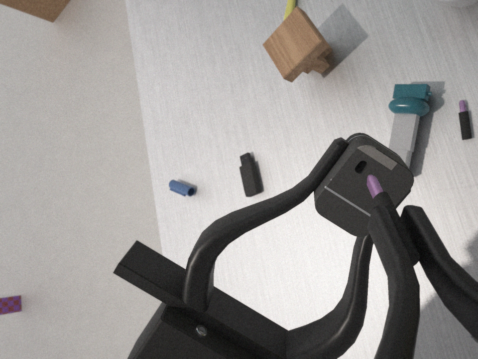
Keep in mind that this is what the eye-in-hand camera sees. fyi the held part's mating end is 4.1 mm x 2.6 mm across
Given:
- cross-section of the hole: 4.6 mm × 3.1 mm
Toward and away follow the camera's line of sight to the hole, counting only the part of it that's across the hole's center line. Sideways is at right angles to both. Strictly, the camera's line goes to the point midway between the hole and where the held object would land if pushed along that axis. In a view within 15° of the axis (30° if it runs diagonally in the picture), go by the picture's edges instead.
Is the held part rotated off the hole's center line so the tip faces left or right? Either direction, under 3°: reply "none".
none

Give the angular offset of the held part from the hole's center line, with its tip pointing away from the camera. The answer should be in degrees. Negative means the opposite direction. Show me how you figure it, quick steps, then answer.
If it were straight, the held part would be seen about 23° from end-on
It's seen about 49° from end-on
Its rear end leans 49 - 23 = 26° away from the camera, so its tip points towards the camera
So: -26

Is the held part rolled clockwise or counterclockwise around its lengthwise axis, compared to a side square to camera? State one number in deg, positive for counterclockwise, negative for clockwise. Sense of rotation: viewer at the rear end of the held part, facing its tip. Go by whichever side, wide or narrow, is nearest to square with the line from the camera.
-30

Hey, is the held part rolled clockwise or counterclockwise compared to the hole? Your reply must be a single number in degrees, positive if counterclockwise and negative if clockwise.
30

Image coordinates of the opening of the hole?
[361, 167]

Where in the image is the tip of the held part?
[369, 177]

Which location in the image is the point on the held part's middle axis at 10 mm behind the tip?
[381, 202]

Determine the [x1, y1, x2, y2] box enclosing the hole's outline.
[354, 160, 367, 173]

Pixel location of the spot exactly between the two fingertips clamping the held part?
[392, 213]

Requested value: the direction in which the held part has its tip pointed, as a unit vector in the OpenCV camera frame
[-0.09, -0.69, 0.72]

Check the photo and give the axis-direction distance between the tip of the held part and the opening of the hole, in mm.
11.7 mm

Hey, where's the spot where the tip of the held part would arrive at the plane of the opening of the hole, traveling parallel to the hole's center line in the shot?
[363, 164]

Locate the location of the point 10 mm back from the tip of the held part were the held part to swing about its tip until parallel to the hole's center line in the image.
[375, 190]
